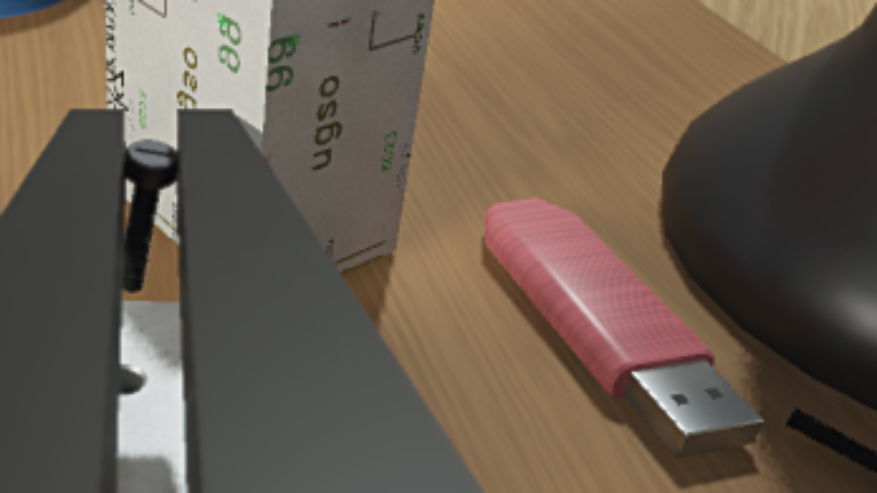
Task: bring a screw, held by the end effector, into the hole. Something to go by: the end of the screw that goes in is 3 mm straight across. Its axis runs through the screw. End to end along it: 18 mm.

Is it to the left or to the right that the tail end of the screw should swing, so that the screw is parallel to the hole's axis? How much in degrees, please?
left, 8°
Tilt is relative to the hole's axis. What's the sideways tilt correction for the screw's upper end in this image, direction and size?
Left, 8°
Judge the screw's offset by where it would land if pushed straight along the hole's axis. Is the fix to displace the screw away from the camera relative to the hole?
No
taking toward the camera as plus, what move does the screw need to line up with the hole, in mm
+1.2 mm
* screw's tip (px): (130,285)
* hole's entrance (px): (125,379)
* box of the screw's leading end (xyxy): [117, 276, 143, 293]
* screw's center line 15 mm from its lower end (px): (149,175)
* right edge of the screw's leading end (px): (143,286)
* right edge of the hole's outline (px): (143,379)
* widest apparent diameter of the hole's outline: 36 px
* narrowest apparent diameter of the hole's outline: 26 px
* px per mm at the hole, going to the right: 8.4
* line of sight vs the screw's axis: 51°
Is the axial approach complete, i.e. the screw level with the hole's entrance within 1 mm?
no
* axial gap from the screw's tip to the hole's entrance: 13.2 mm
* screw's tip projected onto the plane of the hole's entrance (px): (131,371)
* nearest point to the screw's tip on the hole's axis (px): (123,292)
